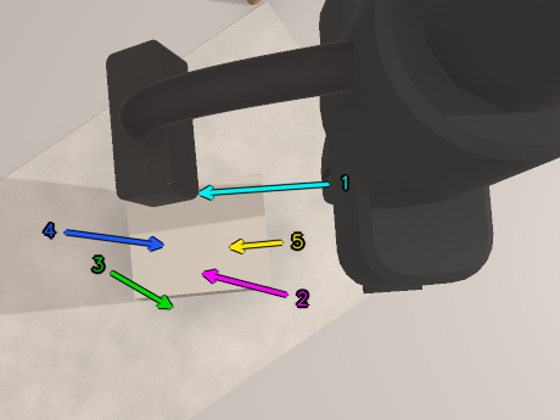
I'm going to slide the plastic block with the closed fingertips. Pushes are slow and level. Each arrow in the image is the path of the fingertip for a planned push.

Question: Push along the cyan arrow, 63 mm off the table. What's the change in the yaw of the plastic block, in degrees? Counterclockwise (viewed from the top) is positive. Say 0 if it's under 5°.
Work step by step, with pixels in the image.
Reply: The push goes from (327, 184) to (201, 193).
In the image, it goes mostly left.
The center of mass is at (196, 244). Projected to the push's height, it's at (197, 240).
The push's line passes above the center of mass.
Pushing left, above the center of mass, turns it counterclockwise.
Answer: 21
